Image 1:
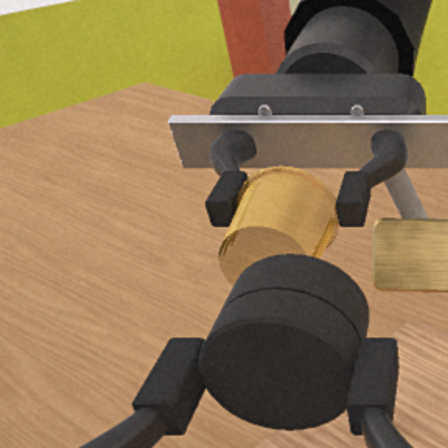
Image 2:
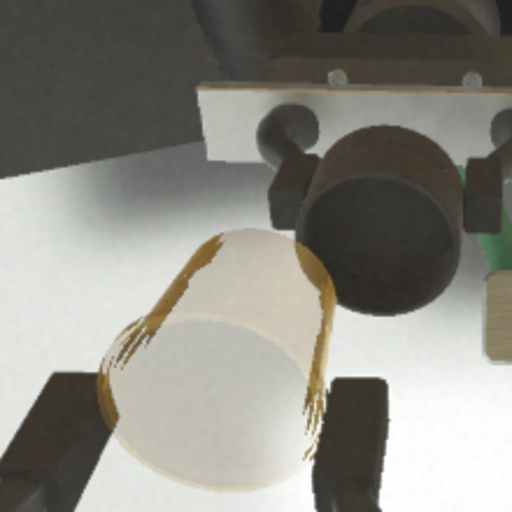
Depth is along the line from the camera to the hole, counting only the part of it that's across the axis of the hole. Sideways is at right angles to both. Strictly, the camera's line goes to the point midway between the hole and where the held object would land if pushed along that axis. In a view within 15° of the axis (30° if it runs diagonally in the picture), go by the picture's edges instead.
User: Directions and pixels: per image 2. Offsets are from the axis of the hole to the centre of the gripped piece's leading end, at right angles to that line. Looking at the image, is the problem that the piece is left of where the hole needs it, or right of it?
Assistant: It's left of it.
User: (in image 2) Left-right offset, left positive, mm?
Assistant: 17 mm
